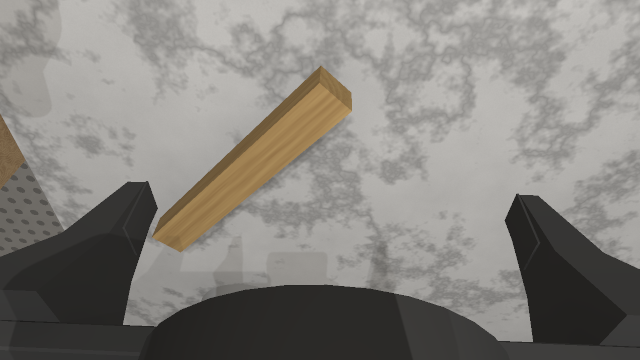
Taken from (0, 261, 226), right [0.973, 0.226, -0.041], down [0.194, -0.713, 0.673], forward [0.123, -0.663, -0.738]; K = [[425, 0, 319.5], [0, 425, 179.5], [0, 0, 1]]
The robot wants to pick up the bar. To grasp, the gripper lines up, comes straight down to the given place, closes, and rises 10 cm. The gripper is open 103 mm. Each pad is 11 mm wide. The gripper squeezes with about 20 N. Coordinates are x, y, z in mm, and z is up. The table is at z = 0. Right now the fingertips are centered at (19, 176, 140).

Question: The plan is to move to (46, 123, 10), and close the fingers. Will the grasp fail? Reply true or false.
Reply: true

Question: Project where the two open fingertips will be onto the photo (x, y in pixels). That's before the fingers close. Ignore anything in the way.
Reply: (273, 113) and (444, 118)

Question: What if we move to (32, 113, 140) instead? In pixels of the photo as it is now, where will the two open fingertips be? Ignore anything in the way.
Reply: (192, 311) and (455, 322)

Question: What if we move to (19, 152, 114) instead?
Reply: (178, 190) and (455, 200)
